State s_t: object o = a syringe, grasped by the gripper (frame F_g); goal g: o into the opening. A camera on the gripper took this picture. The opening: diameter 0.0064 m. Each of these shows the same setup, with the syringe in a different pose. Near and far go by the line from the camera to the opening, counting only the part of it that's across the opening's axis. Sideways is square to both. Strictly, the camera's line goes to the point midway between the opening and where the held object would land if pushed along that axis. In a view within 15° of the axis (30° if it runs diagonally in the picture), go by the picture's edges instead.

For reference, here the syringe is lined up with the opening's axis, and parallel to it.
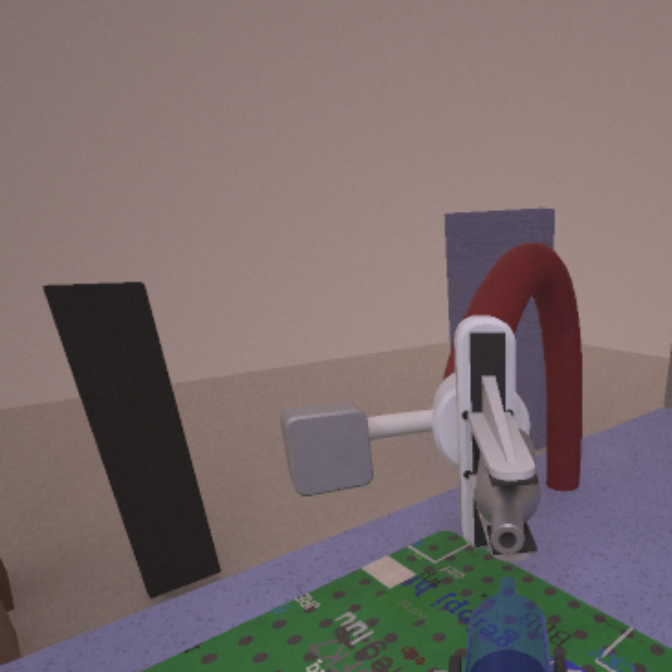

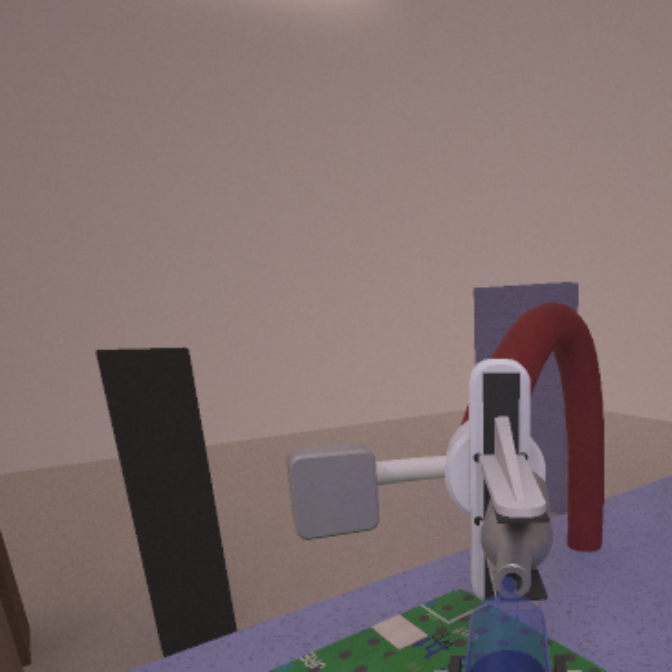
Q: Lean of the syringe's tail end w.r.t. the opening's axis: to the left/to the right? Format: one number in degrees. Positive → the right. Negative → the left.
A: +3.5
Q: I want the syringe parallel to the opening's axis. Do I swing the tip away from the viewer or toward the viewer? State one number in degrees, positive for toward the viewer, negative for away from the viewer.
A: -7.0
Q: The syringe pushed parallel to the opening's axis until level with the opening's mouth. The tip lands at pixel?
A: [508, 574]

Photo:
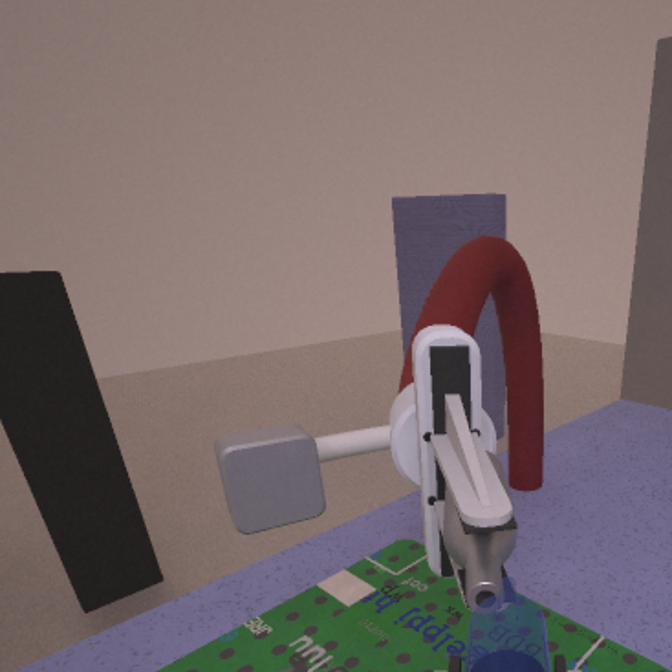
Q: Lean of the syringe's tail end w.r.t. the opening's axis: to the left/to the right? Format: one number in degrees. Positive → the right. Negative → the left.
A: -4.9
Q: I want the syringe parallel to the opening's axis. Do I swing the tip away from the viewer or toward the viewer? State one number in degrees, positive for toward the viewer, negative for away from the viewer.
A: +1.9
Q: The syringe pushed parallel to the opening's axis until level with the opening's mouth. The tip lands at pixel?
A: [507, 579]

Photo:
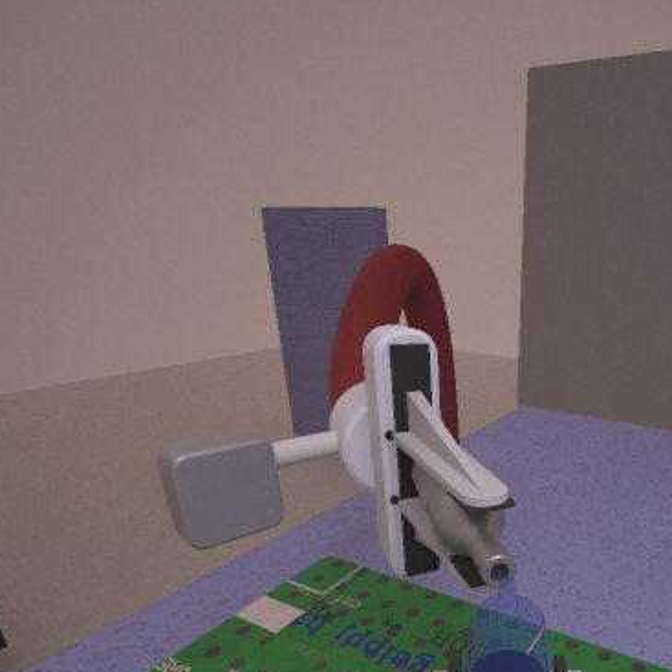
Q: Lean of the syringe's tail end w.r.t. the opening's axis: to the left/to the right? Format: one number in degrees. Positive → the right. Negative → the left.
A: -15.9
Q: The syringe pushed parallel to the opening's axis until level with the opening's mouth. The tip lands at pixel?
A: [496, 563]

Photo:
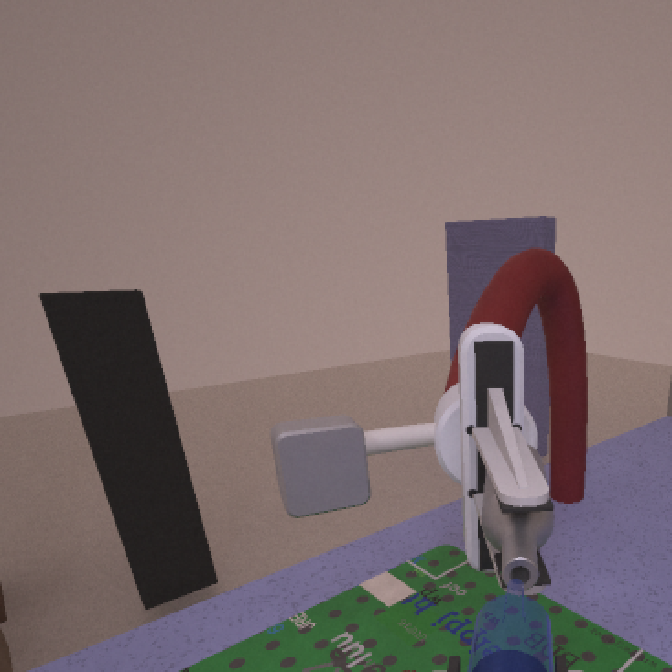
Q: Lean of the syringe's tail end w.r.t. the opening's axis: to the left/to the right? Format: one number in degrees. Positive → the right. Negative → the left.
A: -2.4
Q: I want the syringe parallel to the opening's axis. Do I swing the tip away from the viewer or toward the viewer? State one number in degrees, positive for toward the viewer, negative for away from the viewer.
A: +0.2
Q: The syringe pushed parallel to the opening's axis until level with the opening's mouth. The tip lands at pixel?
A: [515, 575]

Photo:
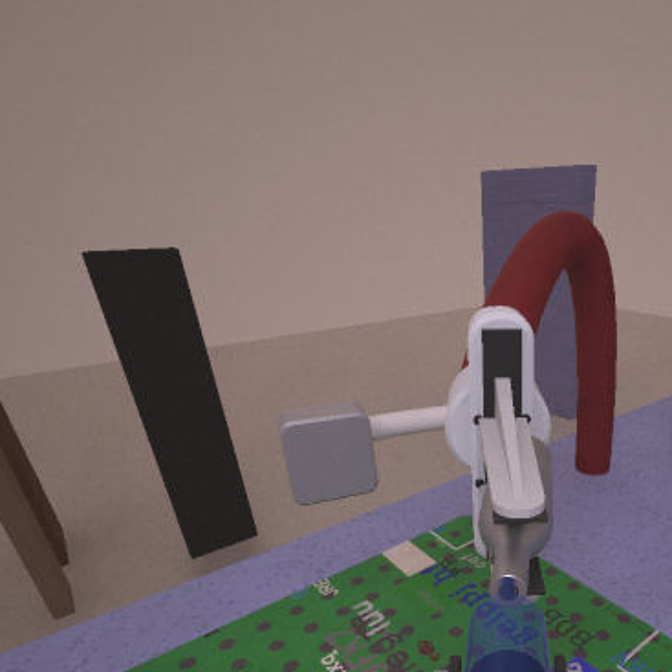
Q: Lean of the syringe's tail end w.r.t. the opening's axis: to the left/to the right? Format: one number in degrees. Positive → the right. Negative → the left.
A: +3.6
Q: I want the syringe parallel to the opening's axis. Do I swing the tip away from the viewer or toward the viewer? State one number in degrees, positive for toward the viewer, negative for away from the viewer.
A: +4.2
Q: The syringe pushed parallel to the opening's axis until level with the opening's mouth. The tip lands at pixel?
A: [507, 582]

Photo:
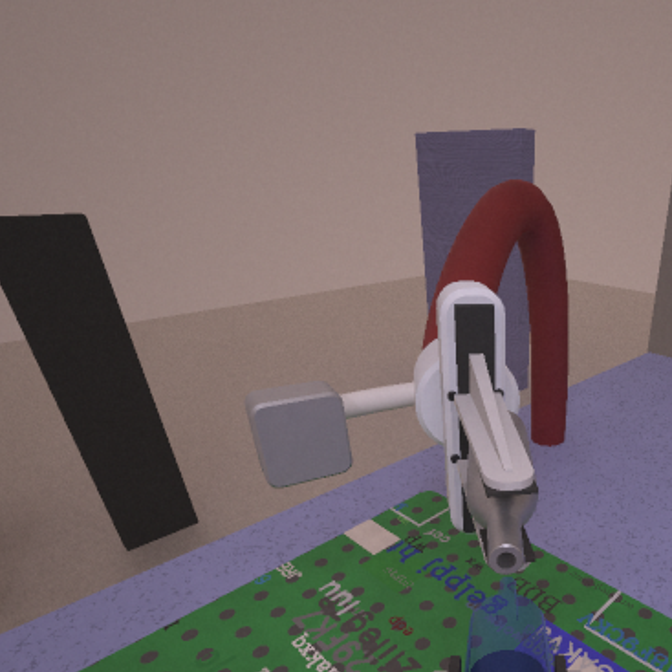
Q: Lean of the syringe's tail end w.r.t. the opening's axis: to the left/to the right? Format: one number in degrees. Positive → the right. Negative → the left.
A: -2.0
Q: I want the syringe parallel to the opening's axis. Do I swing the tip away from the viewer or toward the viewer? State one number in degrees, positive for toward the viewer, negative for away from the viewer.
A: +7.0
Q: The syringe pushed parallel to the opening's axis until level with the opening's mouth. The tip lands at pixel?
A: [506, 560]

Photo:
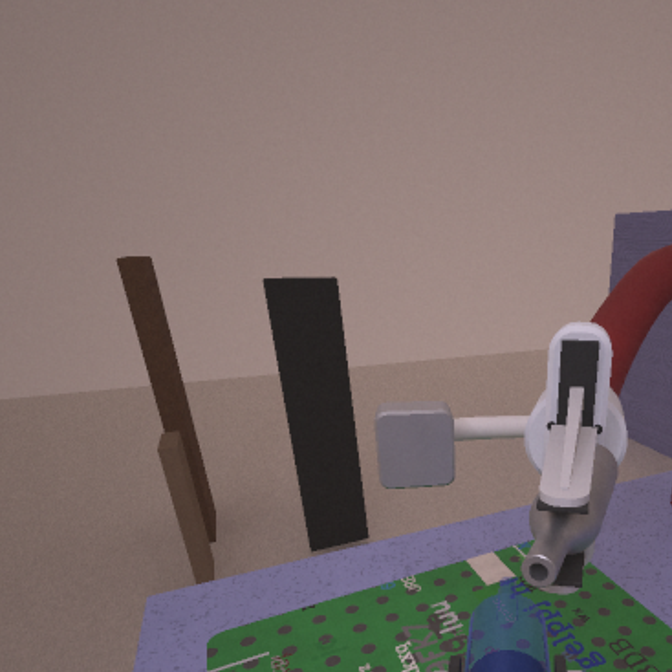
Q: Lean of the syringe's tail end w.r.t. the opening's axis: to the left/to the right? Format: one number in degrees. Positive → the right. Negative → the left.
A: +15.9
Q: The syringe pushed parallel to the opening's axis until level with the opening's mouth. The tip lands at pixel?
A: [518, 563]
